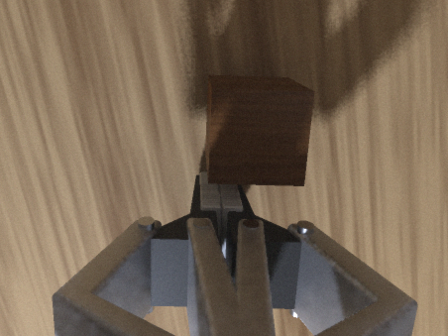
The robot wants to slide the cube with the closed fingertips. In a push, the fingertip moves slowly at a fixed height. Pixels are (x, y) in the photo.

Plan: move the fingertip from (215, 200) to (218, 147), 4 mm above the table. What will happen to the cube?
It slides, and turns clockwise by about 15° (seen from above).
